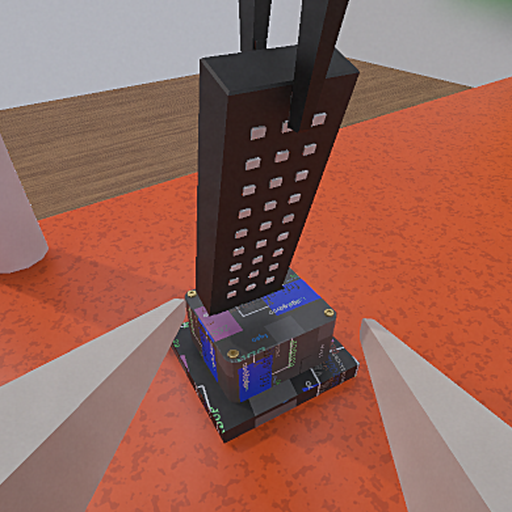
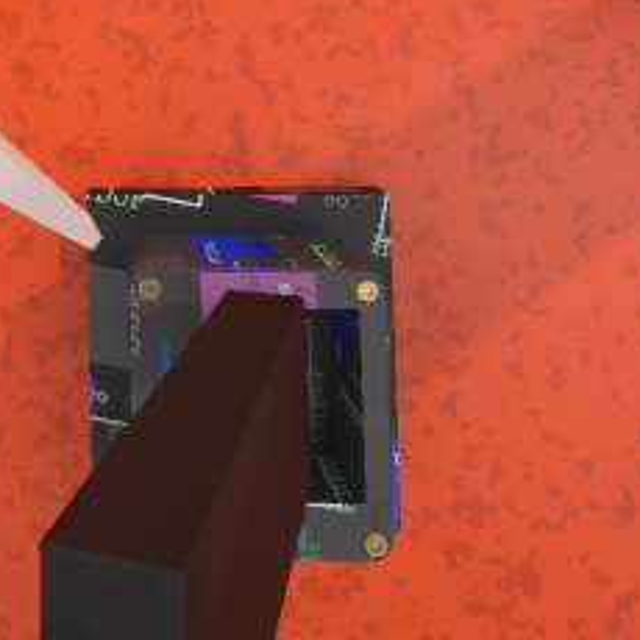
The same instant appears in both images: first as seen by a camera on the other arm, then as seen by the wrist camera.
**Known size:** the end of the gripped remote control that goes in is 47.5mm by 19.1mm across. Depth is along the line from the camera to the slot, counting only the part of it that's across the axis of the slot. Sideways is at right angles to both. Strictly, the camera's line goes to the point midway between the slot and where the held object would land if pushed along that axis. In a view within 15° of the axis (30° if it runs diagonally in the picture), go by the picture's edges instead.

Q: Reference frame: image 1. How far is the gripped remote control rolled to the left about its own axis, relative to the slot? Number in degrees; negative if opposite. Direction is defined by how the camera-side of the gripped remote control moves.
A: 0
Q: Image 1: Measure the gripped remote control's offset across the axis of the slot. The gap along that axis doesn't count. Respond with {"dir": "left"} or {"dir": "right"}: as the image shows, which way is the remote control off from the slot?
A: {"dir": "left"}
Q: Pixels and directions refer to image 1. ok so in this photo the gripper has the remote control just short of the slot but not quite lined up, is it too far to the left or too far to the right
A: too far to the left
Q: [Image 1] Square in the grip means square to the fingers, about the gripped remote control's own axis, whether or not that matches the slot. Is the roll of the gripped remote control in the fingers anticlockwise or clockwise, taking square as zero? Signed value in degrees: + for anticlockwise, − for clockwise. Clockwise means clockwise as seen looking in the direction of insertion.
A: 0
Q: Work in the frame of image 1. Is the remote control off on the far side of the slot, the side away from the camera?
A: No
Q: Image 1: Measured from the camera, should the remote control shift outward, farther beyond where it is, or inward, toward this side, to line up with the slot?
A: Outward
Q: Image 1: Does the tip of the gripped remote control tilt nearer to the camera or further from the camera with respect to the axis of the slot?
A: Further
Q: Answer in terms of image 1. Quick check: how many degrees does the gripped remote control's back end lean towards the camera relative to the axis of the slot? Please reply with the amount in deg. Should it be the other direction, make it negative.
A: 16
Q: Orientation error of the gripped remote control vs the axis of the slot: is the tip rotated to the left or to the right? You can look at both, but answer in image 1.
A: Left
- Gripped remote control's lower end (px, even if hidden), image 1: (239, 290)
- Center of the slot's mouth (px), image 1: (243, 291)
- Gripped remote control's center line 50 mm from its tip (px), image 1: (250, 233)
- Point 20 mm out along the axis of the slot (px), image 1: (242, 266)
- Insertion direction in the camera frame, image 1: [0.01, 0.72, 0.70]
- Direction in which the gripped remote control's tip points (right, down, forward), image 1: [-0.13, 0.50, 0.86]
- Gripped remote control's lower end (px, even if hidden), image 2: (268, 387)
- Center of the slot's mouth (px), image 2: (319, 404)
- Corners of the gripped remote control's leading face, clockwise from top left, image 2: (231, 291), (301, 298), (307, 487), (236, 476)
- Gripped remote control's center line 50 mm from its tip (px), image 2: (230, 476)
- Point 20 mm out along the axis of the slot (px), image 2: (337, 437)
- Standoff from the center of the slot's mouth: 17.6 mm
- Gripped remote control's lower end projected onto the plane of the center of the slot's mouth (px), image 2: (257, 362)
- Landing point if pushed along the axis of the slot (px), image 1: (240, 311)
